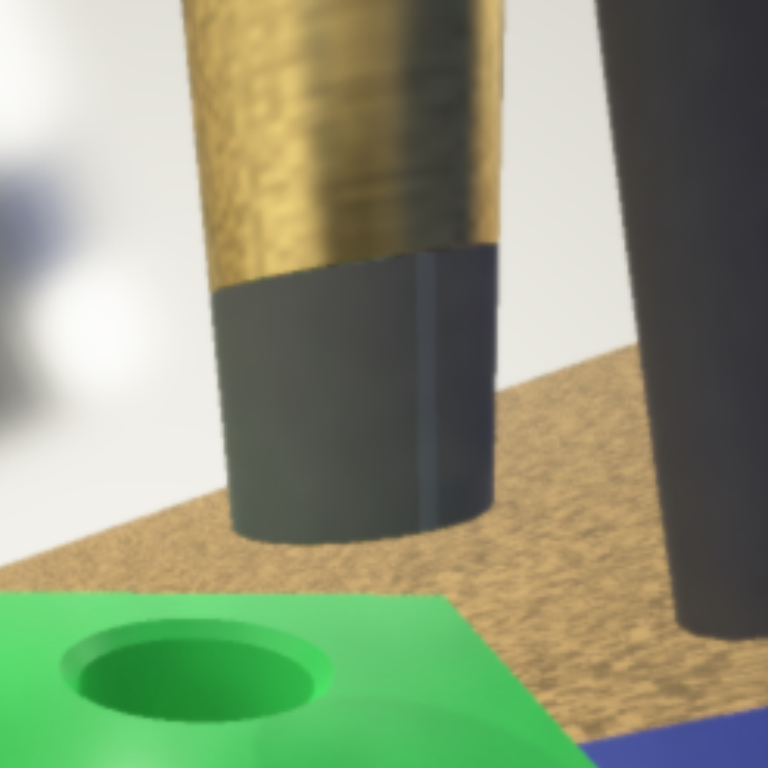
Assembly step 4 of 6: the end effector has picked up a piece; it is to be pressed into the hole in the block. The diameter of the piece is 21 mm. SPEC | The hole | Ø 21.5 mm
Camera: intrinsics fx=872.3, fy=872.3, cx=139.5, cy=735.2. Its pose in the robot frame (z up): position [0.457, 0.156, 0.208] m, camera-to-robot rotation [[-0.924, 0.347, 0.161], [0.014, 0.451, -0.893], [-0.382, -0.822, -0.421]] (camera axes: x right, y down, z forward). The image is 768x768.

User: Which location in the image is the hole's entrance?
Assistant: (195, 663)
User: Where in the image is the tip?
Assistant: (357, 517)
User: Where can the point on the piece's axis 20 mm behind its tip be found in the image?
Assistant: (347, 246)
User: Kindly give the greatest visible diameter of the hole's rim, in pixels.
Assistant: 239
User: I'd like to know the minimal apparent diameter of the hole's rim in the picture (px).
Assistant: 90
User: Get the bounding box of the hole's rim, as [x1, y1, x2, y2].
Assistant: [77, 623, 315, 713]
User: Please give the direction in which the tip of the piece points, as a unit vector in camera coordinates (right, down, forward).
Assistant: [0.14, 0.91, 0.40]
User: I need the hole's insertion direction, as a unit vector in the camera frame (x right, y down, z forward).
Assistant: [0.00, 0.89, 0.45]
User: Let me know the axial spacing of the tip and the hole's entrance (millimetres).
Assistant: 13
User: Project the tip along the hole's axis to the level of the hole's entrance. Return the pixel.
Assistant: (342, 664)
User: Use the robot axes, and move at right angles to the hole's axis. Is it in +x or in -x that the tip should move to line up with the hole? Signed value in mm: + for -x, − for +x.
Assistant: -12
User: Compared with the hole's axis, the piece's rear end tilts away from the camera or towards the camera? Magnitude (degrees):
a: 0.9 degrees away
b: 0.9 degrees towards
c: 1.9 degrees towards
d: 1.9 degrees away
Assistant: d
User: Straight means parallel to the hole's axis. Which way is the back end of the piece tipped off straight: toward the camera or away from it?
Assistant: The back end is tipped away from the camera.
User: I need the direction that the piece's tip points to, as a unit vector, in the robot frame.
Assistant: [0.25, 0.06, -0.97]
